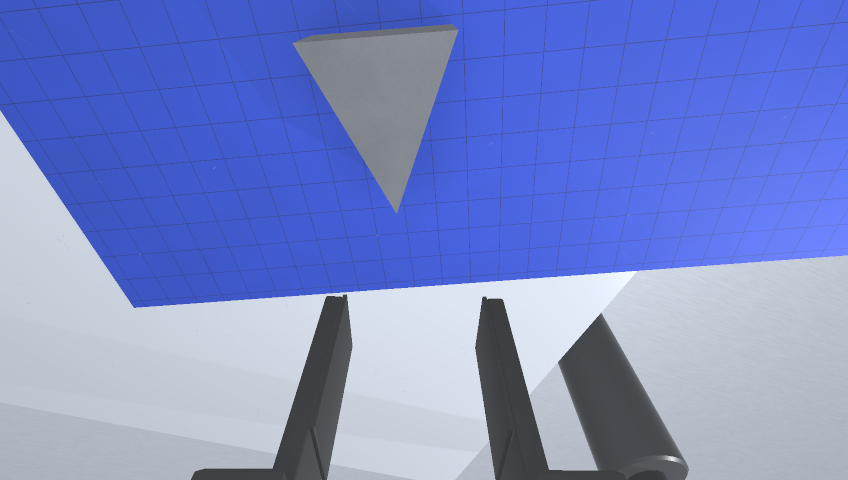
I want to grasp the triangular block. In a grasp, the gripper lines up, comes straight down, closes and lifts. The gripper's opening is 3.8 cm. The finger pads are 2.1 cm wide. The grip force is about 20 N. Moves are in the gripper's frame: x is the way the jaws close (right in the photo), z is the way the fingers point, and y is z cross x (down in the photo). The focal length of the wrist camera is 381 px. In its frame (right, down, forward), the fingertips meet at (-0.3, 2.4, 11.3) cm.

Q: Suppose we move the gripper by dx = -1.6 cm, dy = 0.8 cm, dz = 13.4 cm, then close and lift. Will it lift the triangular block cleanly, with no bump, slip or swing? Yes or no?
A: Yes
